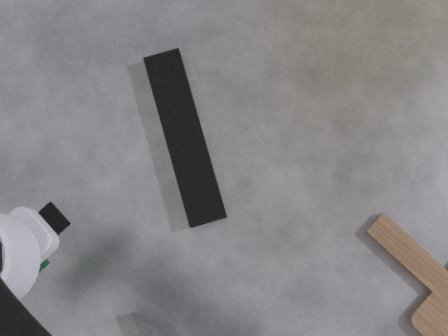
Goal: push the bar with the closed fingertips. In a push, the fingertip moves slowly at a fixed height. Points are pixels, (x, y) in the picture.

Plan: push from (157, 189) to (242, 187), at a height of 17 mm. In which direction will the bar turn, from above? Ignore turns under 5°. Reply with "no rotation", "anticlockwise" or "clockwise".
anticlockwise
